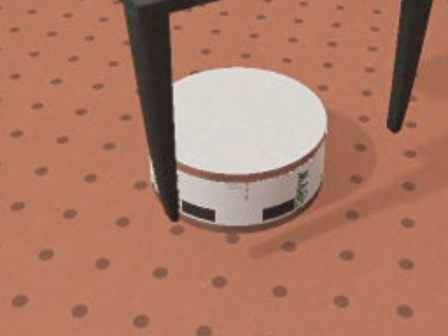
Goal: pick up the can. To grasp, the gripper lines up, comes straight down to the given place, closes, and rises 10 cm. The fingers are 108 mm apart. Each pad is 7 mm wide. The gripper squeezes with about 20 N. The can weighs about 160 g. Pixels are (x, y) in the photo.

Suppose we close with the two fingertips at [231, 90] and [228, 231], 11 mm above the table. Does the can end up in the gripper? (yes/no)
yes
